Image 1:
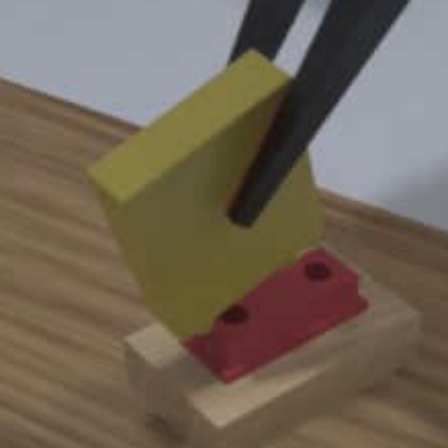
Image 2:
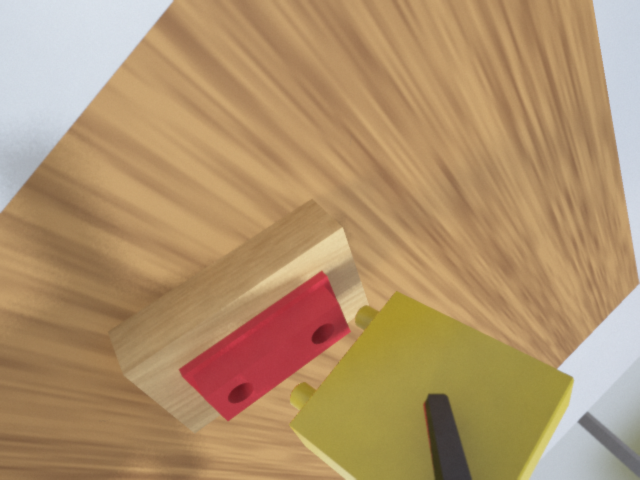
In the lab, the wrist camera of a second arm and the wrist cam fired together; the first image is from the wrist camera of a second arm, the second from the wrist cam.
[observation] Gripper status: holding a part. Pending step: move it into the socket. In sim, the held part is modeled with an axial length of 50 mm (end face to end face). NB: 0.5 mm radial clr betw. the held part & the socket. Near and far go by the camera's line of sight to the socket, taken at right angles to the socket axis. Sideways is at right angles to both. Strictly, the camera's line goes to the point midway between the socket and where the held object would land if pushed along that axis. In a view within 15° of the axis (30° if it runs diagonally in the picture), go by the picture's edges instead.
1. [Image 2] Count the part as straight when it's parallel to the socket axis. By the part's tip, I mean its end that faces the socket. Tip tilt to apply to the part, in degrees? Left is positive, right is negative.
-17°
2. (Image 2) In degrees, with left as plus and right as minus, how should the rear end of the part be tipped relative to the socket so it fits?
+17°
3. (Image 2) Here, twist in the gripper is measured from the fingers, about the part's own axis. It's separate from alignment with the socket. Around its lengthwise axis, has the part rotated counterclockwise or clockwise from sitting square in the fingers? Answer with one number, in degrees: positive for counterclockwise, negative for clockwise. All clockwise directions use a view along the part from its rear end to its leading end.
12
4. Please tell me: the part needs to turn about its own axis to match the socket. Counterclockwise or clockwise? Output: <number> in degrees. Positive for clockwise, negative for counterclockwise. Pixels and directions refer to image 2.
-1
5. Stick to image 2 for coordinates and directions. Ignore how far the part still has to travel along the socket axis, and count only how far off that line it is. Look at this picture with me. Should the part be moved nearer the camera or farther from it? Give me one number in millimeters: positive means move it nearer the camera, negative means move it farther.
-1.2 mm
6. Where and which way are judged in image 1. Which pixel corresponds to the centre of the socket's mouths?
[276, 292]
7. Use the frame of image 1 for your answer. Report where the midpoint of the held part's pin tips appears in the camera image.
[244, 292]
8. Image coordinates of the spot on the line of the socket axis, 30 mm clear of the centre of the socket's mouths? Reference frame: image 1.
[280, 182]
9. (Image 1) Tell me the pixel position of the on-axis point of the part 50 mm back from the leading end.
[188, 122]
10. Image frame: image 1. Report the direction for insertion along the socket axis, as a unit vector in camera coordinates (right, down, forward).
[-0.02, 0.63, 0.77]
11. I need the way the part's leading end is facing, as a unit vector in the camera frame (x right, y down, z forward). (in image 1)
[0.19, 0.46, 0.87]
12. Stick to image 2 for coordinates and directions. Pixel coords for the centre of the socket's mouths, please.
[282, 362]
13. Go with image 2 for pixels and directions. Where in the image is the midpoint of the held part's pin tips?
[330, 352]
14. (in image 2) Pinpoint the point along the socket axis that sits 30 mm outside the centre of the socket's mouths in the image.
[348, 459]
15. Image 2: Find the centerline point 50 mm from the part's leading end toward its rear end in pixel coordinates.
[525, 476]
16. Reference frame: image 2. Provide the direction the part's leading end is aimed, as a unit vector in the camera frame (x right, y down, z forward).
[-0.73, -0.34, 0.59]
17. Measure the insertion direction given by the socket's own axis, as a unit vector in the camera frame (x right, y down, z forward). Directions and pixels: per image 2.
[-0.52, -0.54, 0.66]
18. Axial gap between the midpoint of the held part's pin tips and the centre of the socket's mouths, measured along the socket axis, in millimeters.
6.8 mm
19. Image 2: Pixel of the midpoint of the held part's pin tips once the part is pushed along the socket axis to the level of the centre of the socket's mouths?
[316, 334]
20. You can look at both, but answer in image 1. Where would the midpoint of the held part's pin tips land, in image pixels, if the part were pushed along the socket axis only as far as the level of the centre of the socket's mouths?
[243, 315]
